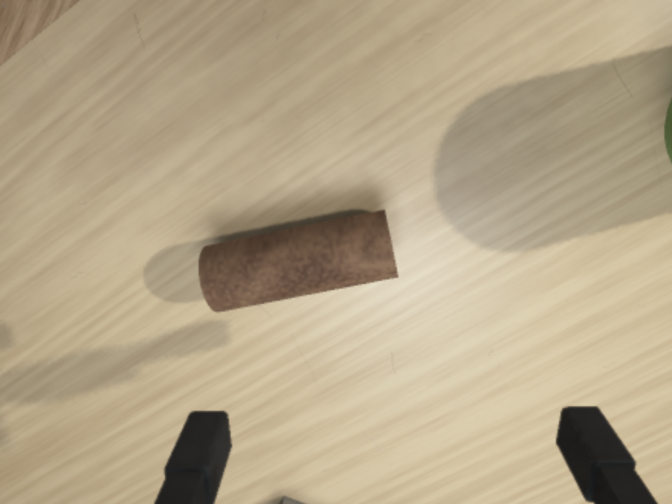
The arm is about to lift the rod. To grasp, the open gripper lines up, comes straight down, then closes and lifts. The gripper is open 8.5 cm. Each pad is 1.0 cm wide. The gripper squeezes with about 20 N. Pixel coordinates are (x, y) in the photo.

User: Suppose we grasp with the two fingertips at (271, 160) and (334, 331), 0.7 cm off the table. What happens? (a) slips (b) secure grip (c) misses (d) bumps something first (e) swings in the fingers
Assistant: b
